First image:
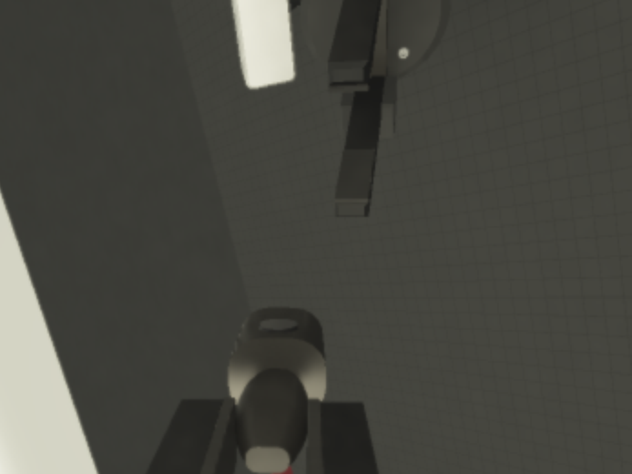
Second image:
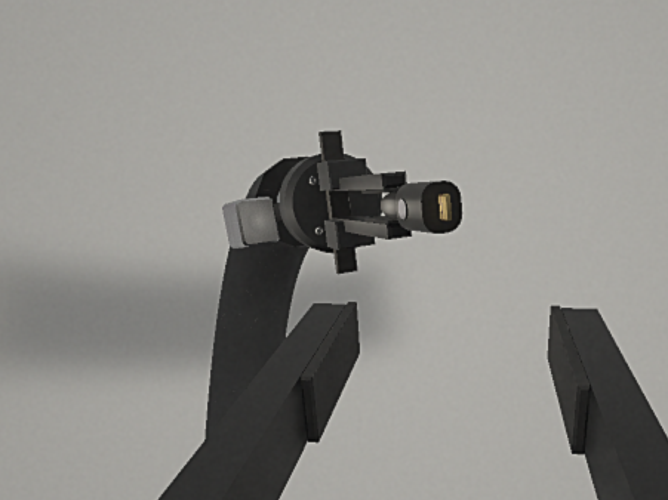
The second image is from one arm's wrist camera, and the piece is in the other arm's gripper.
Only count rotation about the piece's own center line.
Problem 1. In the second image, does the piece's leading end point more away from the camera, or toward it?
toward
